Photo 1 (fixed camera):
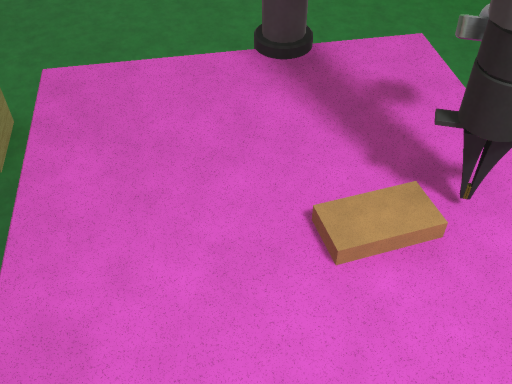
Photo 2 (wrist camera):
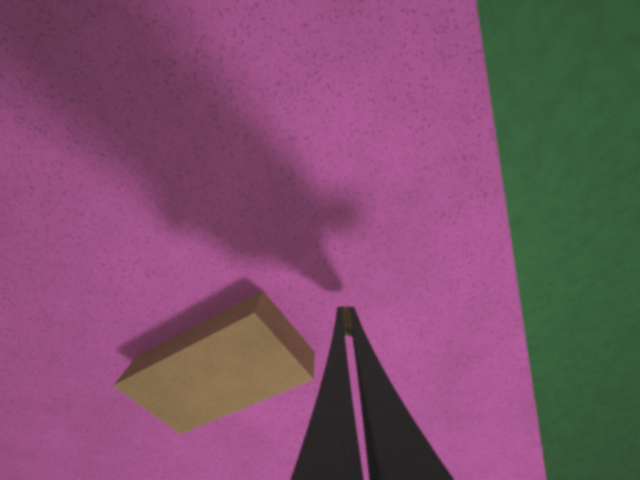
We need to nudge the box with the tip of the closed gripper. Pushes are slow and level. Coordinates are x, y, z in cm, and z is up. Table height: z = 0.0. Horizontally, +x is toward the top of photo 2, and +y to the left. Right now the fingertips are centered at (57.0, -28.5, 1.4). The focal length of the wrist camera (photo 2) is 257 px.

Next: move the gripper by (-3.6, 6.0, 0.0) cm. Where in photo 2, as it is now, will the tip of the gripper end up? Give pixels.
(252, 353)

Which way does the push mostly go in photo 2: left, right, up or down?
left

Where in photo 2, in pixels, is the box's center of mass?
(218, 367)

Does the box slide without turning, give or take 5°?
Yes

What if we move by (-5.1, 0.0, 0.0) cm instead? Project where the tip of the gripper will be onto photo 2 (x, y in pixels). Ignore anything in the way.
(342, 369)
